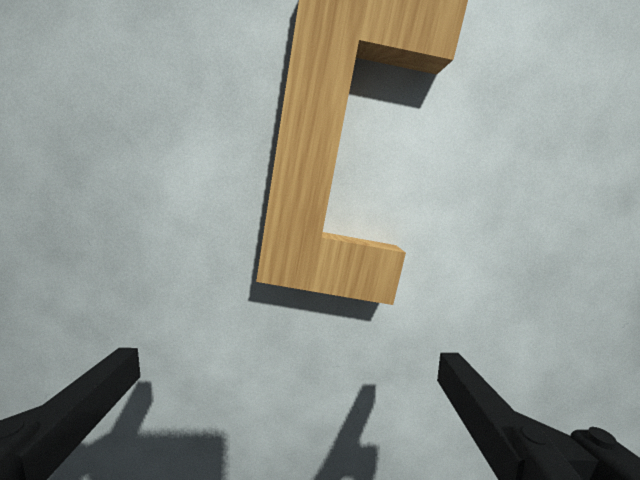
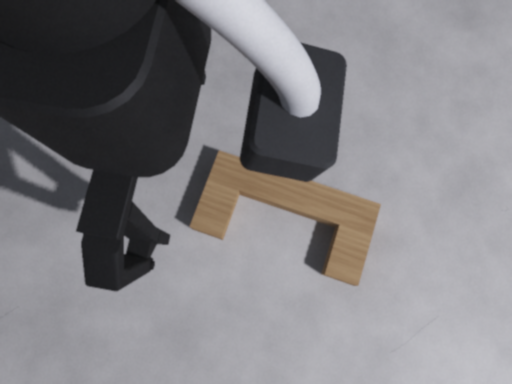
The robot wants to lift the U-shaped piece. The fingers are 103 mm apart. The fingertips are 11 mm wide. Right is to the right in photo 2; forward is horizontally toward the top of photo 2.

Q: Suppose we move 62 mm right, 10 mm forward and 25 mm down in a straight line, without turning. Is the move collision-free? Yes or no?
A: Yes
